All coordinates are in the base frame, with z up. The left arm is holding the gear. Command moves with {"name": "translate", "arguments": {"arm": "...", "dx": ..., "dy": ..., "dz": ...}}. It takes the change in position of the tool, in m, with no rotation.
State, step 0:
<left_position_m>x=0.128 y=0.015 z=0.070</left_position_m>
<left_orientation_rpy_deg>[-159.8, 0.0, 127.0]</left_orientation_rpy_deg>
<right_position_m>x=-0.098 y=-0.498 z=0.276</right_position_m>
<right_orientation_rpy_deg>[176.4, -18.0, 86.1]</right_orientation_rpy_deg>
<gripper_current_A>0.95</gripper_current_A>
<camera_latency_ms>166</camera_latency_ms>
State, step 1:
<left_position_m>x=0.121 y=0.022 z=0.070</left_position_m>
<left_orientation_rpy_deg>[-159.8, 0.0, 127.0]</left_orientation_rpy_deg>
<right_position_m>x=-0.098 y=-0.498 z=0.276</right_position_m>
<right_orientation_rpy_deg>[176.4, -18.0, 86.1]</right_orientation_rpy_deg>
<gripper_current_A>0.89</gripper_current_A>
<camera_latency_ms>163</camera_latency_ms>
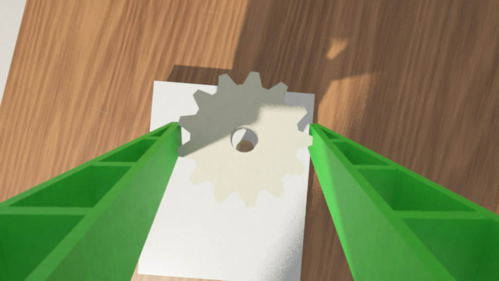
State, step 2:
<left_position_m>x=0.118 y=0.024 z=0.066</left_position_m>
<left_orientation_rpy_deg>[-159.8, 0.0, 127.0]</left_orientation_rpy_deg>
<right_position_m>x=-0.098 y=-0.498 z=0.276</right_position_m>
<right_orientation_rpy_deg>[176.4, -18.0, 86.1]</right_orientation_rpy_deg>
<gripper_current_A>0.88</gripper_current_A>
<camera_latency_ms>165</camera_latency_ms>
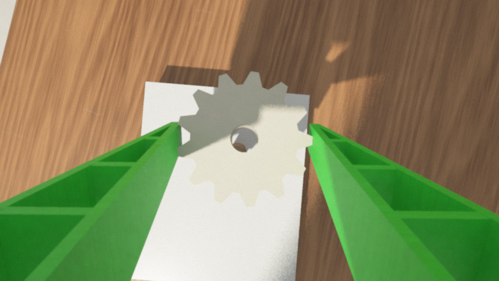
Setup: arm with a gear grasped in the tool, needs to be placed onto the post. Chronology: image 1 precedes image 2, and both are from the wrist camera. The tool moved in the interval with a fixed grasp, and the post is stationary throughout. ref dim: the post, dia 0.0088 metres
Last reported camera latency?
165 ms
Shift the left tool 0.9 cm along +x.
{"name": "translate", "arguments": {"arm": "left", "dx": 0.009, "dy": 0.000, "dz": 0.000}}
